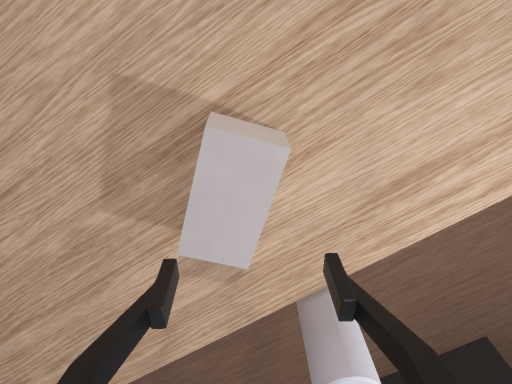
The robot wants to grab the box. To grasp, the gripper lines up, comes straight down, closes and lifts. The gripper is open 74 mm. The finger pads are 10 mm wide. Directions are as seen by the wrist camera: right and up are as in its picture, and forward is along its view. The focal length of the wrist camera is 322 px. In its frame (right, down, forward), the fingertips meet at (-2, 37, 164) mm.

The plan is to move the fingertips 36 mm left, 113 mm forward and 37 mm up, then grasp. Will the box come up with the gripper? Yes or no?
No

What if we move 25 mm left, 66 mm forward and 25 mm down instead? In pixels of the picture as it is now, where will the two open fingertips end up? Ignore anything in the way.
(165, 280) and (269, 277)

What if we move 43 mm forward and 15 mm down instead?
(194, 275) and (309, 271)
